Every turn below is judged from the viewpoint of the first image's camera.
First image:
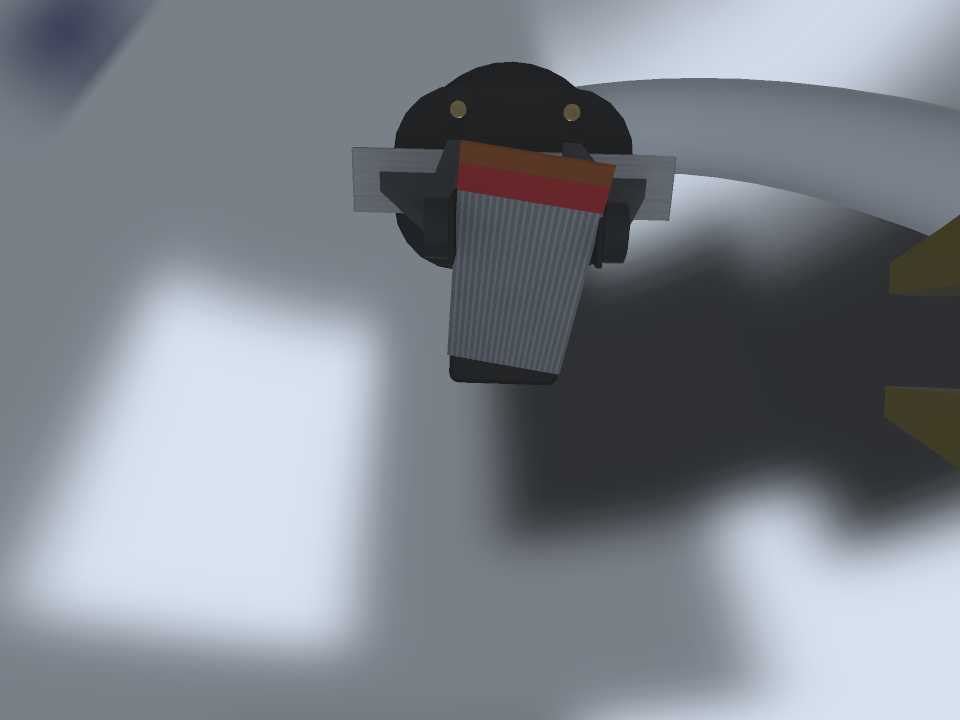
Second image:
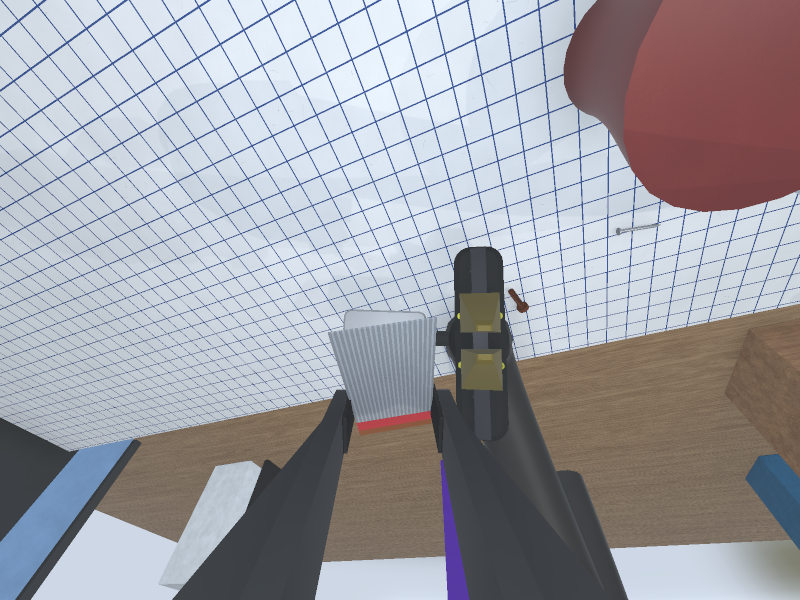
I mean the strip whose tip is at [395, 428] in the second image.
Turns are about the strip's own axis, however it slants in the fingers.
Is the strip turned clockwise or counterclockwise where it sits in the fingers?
Clockwise
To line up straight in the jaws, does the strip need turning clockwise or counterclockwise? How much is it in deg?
Counterclockwise, 8°
